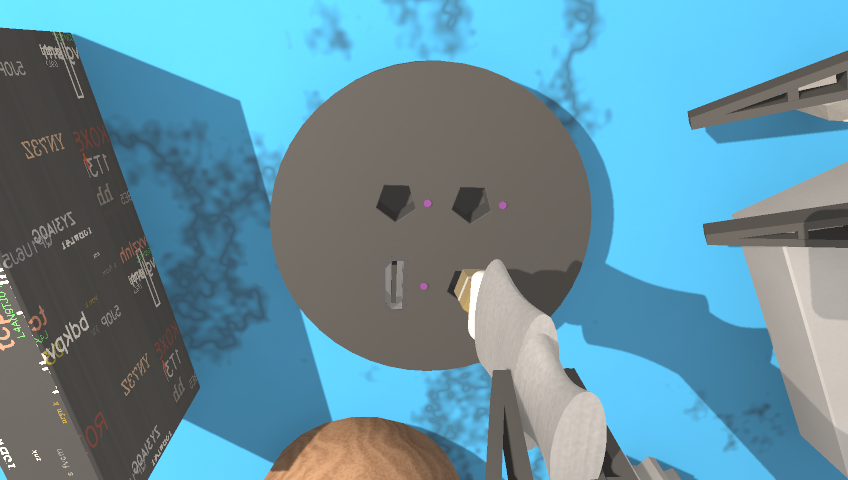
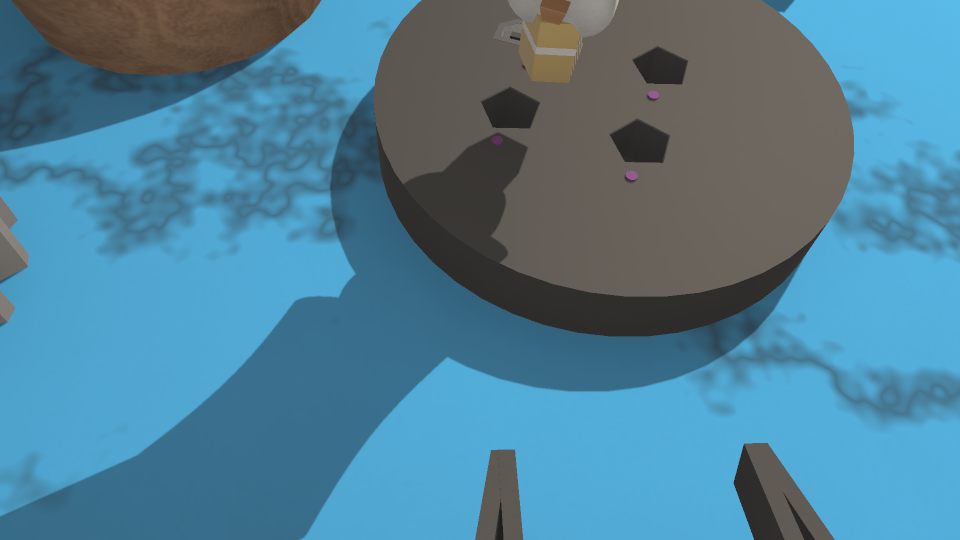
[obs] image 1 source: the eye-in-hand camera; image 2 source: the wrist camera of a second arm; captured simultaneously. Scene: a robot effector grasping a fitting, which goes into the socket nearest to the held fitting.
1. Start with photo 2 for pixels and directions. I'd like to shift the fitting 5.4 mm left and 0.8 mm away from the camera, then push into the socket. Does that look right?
No. Tilt the fitting's back end 4 degrees away from the camera, pivoting on its tip. Then make that move, and slide it straight in.
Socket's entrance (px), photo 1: (466, 286)
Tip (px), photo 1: (473, 284)
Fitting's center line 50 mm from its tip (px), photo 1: (534, 382)
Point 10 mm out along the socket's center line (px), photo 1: (471, 301)
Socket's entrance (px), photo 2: (510, 108)
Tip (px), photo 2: (548, 63)
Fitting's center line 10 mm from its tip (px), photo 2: (557, 16)
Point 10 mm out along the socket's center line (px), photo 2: (514, 65)
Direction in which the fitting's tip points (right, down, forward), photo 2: [-0.06, 0.48, 0.88]
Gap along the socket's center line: 12.1 mm
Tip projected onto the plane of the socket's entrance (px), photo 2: (540, 116)
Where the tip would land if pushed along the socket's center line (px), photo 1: (466, 267)

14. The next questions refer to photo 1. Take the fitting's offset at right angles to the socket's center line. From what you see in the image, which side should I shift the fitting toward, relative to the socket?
The left

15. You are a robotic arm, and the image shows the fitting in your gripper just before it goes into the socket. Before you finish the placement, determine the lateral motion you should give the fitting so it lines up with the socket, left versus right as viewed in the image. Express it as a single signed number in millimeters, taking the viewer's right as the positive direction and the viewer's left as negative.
-1.9 mm
